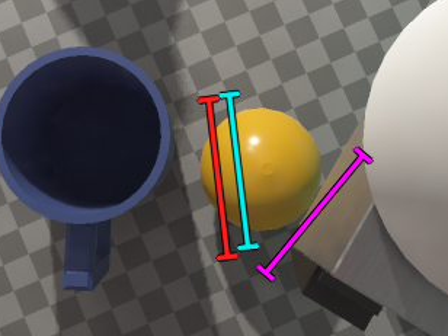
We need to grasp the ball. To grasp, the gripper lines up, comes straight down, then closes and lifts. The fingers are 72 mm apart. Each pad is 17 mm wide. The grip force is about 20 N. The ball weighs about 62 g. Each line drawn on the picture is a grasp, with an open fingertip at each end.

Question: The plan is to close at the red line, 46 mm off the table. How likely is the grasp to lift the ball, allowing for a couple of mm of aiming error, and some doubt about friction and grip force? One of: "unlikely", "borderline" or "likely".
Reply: unlikely
